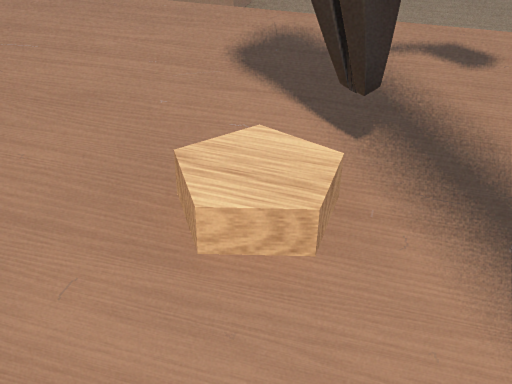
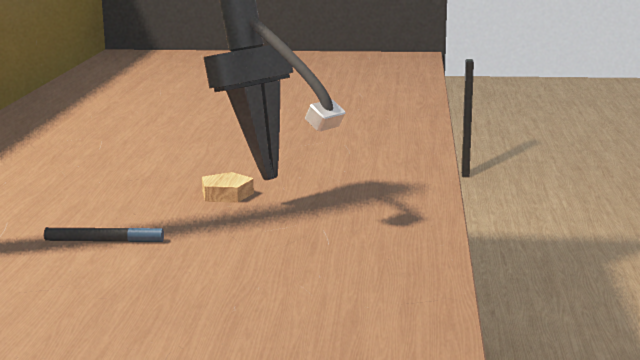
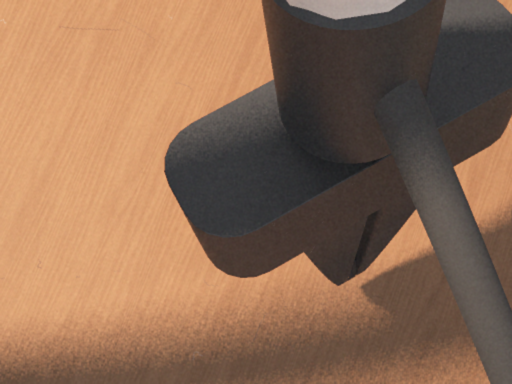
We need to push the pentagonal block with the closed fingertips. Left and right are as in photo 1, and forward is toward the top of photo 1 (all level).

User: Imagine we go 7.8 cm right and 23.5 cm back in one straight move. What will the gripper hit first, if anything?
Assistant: Nothing
